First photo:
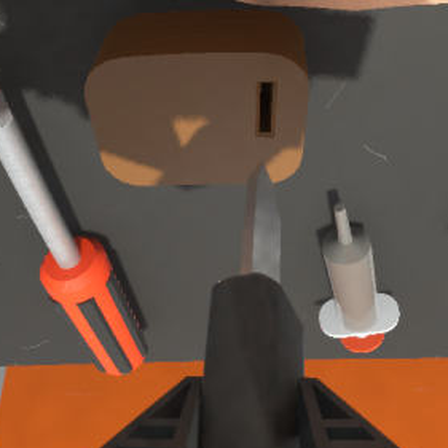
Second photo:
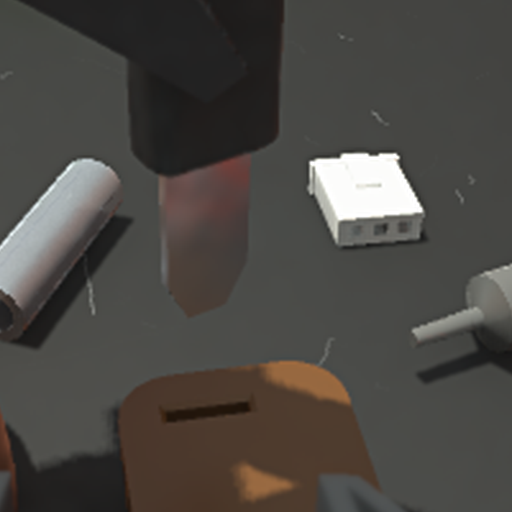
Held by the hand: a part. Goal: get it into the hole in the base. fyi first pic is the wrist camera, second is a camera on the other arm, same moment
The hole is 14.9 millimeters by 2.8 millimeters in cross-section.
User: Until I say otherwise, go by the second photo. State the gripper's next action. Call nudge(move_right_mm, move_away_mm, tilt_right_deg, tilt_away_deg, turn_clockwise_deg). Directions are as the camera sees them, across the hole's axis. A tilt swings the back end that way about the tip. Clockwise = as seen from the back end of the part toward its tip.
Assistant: nudge(0.1, 0.0, -1, 2, 20)

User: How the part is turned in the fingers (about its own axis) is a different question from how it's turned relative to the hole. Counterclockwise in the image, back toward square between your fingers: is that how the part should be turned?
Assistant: No
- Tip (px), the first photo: (266, 174)
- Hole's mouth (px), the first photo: (265, 110)
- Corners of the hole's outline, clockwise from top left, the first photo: (260, 84), (273, 84), (270, 134), (259, 134)
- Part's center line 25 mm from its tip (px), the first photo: (261, 274)
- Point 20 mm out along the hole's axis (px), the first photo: (266, 167)
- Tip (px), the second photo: (205, 309)
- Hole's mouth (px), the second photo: (208, 408)
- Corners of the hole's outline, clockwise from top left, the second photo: (164, 407), (248, 397), (251, 408), (166, 419)
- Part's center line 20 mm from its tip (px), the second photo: (205, 210)
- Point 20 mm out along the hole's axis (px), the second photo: (206, 320)
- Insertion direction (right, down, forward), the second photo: [0.02, 0.65, 0.76]
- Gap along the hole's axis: 2.2 cm
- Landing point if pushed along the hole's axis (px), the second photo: (207, 408)
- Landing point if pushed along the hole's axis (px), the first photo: (265, 109)

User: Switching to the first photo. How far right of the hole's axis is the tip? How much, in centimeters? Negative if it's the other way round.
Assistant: 0.0
